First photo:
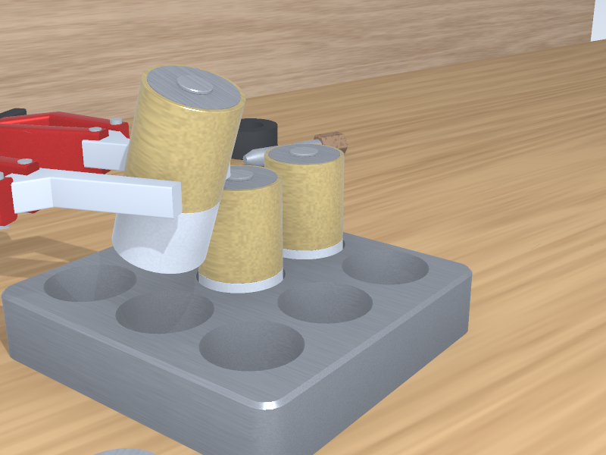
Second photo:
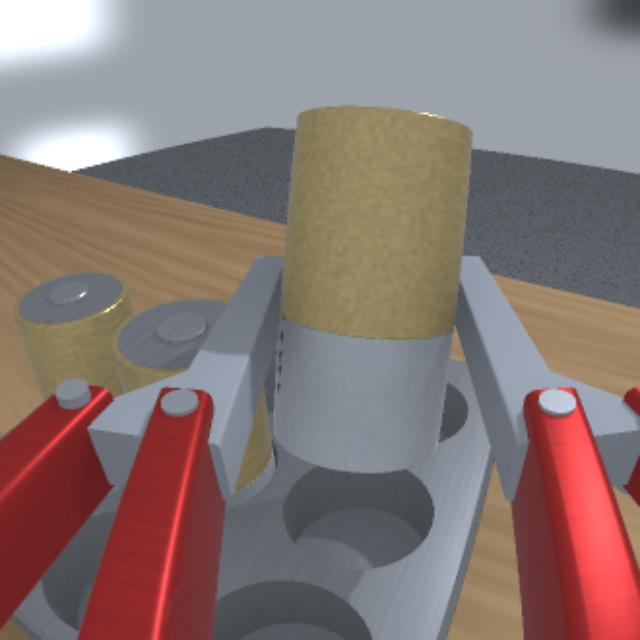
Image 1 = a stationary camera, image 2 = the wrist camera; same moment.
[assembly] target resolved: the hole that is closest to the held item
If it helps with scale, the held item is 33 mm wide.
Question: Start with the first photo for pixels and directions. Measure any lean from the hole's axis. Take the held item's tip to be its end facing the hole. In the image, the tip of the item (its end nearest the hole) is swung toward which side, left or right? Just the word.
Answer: left
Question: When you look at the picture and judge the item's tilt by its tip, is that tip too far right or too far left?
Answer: The tip is too far left.
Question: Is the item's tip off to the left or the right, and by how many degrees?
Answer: The left, 13°
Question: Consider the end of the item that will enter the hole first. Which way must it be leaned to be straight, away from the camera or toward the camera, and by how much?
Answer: Toward the camera, 13°
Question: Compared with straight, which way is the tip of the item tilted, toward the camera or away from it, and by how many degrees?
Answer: Away from the camera, 13°
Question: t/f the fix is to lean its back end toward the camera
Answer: false
